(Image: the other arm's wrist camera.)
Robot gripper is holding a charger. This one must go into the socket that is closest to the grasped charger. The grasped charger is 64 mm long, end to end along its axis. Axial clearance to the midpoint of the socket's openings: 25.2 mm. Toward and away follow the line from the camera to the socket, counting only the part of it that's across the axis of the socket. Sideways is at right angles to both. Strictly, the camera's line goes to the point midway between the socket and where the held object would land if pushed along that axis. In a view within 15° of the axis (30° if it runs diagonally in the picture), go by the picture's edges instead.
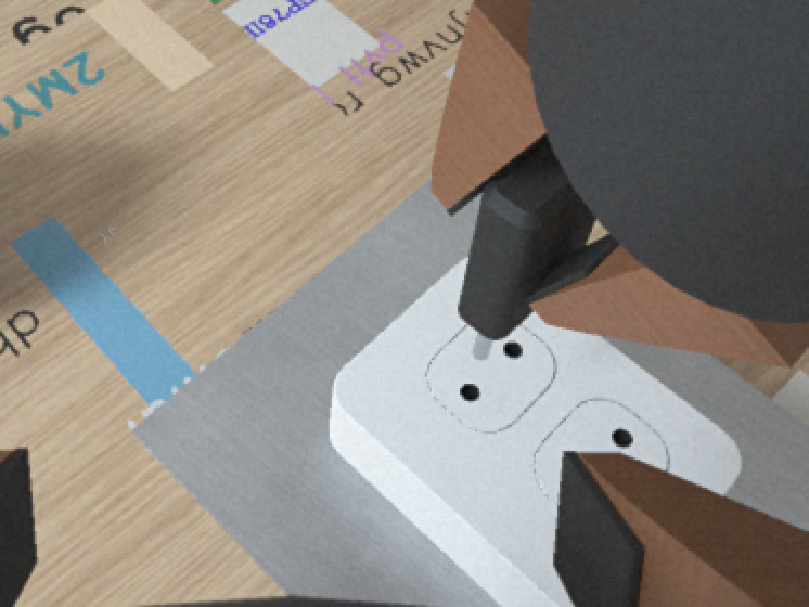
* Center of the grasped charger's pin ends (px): [504, 331]
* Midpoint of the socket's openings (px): [491, 370]
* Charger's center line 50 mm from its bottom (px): [542, 207]
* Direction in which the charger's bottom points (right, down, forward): [0.04, 0.54, 0.84]
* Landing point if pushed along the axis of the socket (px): [485, 373]
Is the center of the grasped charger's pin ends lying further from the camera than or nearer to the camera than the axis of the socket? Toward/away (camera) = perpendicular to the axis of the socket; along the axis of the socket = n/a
Nearer
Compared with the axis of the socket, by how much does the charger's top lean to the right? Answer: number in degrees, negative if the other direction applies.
-3
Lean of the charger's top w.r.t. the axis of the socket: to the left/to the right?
Left
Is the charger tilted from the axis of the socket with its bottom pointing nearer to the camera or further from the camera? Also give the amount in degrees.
Nearer, 1 degree
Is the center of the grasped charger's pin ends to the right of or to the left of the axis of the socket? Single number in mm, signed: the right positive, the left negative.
-1.3
